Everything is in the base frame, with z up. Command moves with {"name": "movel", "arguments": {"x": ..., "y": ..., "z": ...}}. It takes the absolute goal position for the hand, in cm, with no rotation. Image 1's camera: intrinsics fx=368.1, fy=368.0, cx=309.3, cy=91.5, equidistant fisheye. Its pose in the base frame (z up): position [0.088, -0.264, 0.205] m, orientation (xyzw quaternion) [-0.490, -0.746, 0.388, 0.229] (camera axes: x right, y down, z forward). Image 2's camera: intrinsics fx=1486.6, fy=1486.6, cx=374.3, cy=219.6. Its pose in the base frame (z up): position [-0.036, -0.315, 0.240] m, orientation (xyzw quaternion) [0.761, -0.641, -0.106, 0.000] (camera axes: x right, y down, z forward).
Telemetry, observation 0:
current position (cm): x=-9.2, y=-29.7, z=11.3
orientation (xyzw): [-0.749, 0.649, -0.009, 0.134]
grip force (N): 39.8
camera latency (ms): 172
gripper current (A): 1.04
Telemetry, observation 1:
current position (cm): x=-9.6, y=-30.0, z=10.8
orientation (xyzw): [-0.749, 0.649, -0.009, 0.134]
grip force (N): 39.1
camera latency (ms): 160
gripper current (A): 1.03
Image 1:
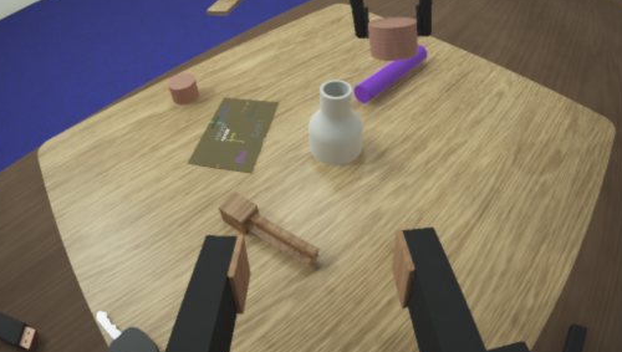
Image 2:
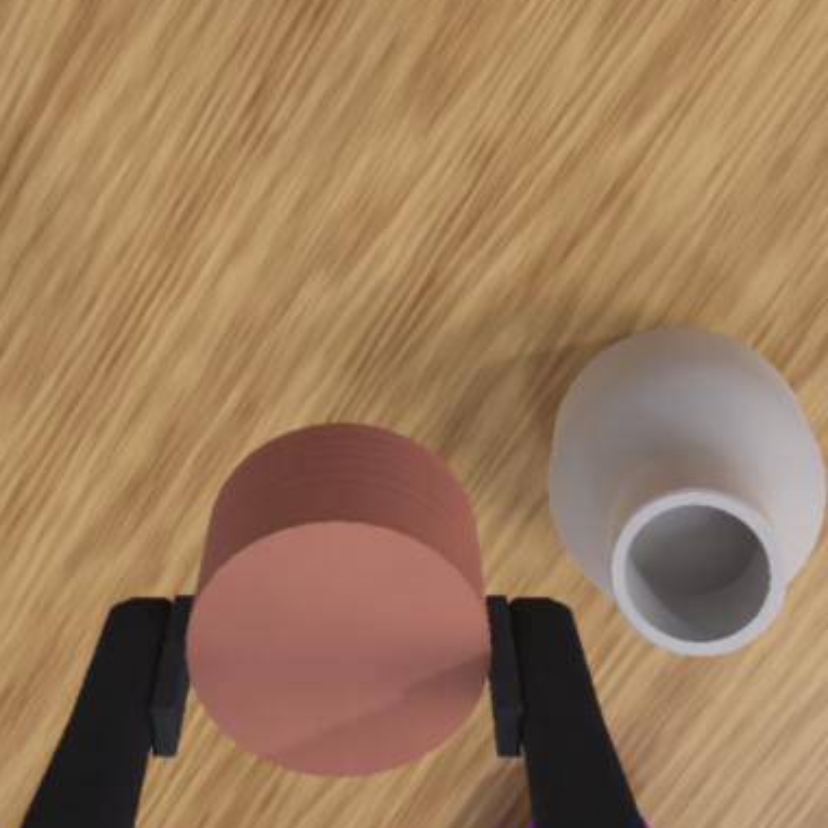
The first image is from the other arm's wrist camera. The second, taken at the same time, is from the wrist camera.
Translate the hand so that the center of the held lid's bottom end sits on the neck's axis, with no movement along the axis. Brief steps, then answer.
Now at x=-9.6, y=-30.0, z=10.8
Move by x=-1.2, y=-4.0, z=0.0
x: -9.6 - 1.2 = -10.8
y: -30.0 - 4.0 = -34.0
z: 10.8 + 0.0 = 10.8
Answer: {"name": "movel", "arguments": {"x": -10.8, "y": -34.0, "z": 10.8}}
